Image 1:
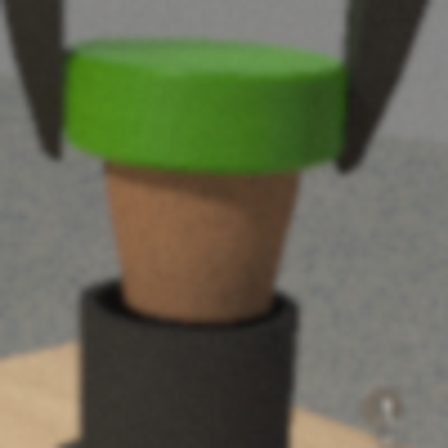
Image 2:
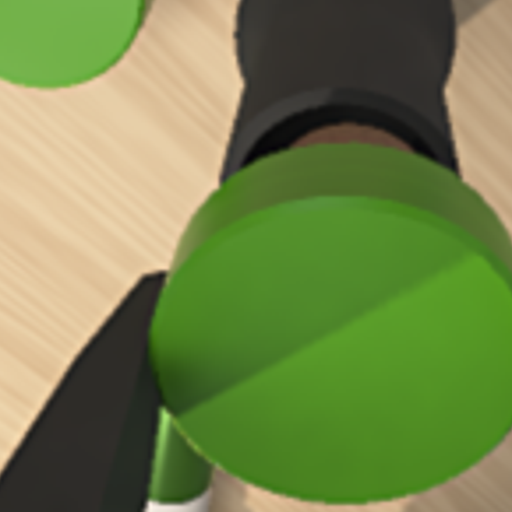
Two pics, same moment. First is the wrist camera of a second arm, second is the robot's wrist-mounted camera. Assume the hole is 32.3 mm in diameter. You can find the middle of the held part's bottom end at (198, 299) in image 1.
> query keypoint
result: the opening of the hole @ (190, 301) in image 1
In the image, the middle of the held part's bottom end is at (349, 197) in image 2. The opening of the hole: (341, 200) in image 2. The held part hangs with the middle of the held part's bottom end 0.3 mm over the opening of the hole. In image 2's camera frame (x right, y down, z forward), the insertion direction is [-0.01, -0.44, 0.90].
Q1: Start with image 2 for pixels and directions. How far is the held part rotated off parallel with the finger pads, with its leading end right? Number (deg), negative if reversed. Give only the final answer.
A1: +1
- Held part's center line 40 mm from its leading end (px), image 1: (207, 55)
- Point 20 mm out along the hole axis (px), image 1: (195, 183)
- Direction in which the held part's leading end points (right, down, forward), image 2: [0.00, -0.44, 0.90]
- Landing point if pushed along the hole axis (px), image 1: (198, 301)
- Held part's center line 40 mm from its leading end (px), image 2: (344, 367)
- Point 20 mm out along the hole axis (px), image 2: (338, 273)
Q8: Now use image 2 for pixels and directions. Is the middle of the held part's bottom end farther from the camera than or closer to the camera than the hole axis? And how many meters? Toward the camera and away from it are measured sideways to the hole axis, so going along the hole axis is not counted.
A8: Closer, 0.0006 m
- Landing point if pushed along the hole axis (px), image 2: (349, 196)
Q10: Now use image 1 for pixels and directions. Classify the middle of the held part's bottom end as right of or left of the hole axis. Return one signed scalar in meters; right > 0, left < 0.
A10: +0.0013
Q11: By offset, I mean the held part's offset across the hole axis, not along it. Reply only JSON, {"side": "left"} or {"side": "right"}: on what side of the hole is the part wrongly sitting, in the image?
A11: {"side": "right"}
